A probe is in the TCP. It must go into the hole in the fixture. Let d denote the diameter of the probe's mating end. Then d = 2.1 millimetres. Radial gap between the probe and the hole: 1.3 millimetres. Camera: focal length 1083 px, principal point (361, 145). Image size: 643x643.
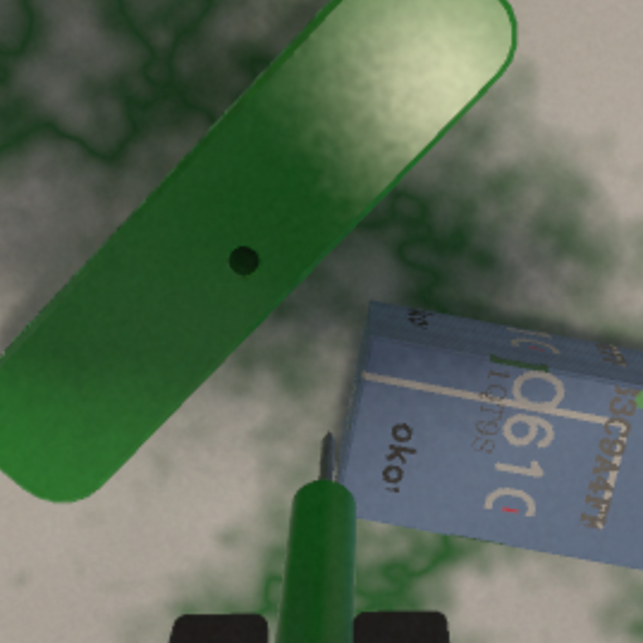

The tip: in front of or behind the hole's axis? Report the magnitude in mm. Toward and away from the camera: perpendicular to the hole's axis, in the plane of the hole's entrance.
21 mm behind
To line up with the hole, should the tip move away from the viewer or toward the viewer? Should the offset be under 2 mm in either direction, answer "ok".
toward
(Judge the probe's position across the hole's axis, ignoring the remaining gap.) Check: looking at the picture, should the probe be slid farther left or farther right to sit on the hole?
Farther left
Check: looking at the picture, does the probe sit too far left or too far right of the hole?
Too far right
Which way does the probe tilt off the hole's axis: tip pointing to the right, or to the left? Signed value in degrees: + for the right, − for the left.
0
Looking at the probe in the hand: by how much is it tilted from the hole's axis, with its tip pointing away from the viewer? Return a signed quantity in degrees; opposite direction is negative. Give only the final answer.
-2
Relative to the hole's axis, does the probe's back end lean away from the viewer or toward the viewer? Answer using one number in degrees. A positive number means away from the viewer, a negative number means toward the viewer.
2
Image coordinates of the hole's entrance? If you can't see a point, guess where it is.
(243, 261)
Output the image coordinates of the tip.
(329, 432)
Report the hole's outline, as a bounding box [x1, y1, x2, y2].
[228, 247, 258, 276]
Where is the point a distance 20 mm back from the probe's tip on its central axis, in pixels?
(324, 506)
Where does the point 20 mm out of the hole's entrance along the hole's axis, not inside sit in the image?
(226, 306)
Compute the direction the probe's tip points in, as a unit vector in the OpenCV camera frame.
[0.00, -0.23, 0.97]
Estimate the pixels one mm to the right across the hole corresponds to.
6.6
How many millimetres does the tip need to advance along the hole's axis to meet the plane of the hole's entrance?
8 mm
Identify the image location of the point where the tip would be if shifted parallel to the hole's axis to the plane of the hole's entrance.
(330, 407)
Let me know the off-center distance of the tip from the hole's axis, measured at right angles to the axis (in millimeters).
27
